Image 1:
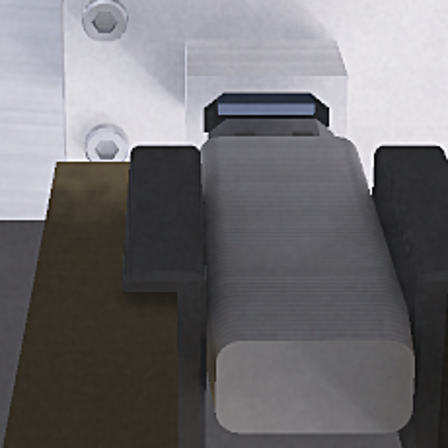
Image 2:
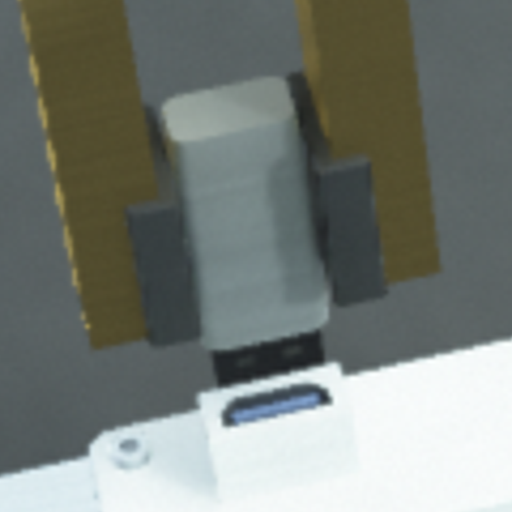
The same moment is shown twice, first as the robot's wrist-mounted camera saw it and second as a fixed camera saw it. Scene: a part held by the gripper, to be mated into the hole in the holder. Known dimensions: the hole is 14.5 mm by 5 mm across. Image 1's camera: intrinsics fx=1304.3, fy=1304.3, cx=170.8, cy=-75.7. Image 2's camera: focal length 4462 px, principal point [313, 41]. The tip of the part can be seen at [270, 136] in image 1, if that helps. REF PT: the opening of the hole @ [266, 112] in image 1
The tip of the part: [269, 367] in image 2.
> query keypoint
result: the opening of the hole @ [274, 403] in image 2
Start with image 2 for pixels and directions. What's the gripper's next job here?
It's lined up and straight, so push it straight in.
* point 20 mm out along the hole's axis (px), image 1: [280, 194]
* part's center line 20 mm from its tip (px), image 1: [286, 226]
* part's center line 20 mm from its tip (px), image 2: [251, 256]
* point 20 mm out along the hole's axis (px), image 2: [257, 293]
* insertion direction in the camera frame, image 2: [0.10, 0.74, 0.66]
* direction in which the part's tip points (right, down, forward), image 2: [0.10, 0.74, 0.66]
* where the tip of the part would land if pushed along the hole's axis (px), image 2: [274, 402]
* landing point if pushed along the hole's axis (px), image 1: [266, 111]
